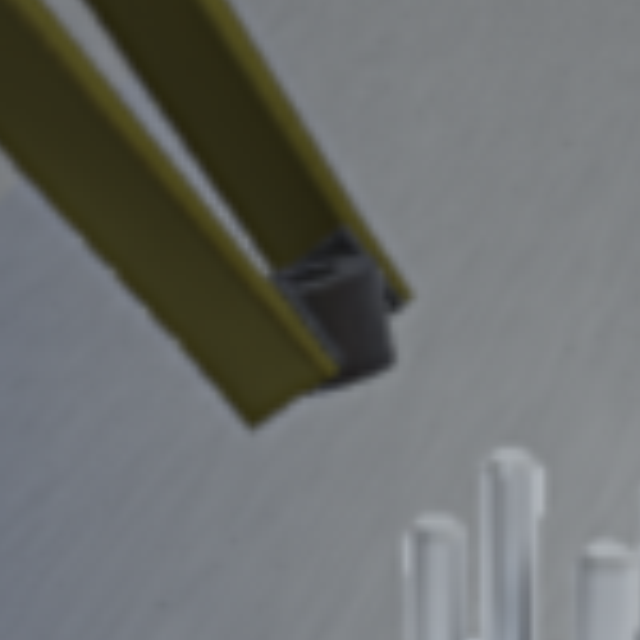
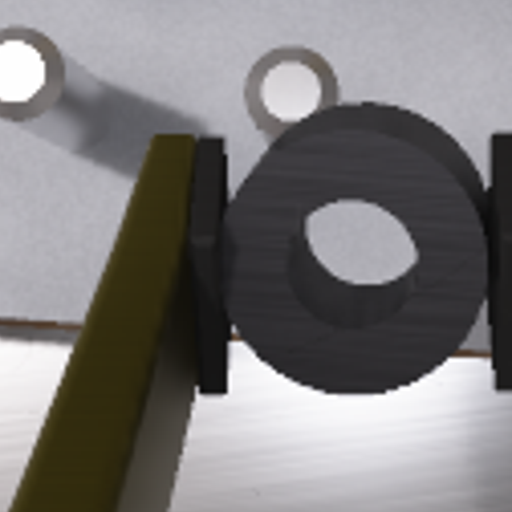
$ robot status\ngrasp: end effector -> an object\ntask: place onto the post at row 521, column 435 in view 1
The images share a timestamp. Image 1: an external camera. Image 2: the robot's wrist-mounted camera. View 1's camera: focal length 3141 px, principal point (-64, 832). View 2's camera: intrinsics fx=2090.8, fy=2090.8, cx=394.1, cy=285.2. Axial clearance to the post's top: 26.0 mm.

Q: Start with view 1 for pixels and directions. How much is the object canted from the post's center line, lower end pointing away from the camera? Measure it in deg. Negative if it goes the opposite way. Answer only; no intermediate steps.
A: -10
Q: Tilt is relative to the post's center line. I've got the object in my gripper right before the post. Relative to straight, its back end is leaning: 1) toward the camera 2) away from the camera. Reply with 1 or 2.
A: 2
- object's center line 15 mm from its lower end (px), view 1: (305, 285)
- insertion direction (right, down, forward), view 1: [0.09, 0.87, 0.49]
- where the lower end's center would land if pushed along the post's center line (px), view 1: (329, 528)
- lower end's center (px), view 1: (325, 377)
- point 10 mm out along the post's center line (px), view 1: (434, 464)
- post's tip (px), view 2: (291, 91)
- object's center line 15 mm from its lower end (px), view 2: (353, 261)
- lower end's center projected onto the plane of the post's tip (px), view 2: (365, 234)
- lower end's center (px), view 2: (366, 226)
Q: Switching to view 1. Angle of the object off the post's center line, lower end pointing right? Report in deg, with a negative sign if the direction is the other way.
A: 11
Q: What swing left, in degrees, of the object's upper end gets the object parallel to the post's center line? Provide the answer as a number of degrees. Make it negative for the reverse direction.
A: -11
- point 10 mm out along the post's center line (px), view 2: (287, 81)
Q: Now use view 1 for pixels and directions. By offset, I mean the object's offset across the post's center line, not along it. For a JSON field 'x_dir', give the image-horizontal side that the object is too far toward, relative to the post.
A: left
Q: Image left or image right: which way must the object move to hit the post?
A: Image right
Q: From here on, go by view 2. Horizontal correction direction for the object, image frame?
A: left
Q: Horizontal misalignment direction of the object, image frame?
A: right
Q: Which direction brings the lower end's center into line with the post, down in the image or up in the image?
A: up
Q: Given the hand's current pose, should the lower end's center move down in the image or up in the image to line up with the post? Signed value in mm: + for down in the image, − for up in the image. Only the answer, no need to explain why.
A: -15.1
